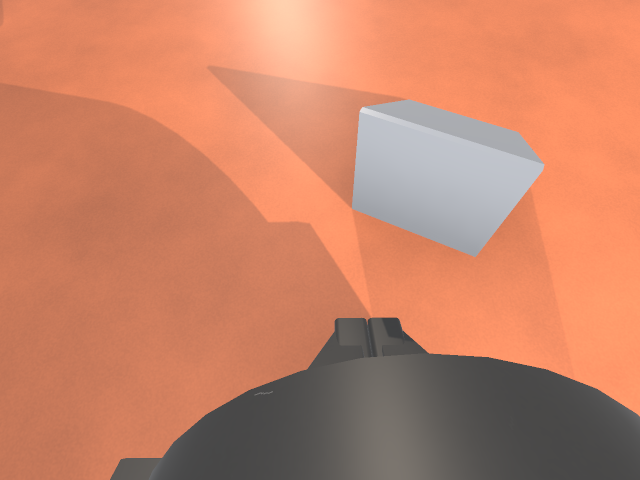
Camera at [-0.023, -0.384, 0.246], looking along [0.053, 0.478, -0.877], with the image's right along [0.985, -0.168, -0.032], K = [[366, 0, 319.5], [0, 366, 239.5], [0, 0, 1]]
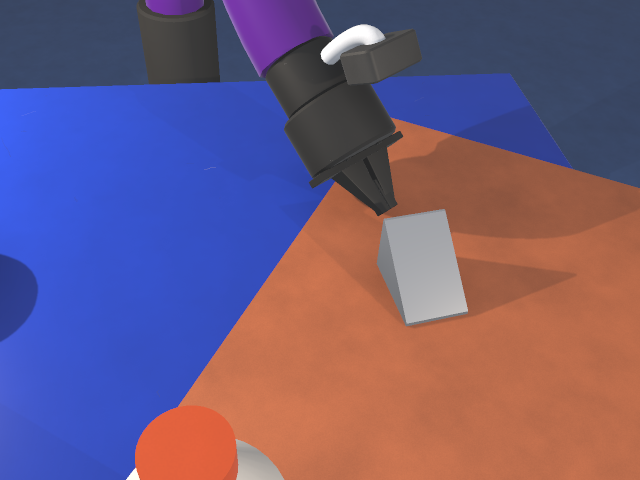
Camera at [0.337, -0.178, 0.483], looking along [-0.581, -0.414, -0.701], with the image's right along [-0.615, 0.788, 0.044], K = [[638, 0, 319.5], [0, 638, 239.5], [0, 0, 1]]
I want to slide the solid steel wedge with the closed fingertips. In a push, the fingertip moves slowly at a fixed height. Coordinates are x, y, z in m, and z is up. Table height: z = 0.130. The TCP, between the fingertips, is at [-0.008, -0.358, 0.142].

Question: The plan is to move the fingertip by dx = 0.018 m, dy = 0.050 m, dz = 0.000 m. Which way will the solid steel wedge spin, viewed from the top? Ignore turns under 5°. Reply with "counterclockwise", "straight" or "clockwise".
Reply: clockwise
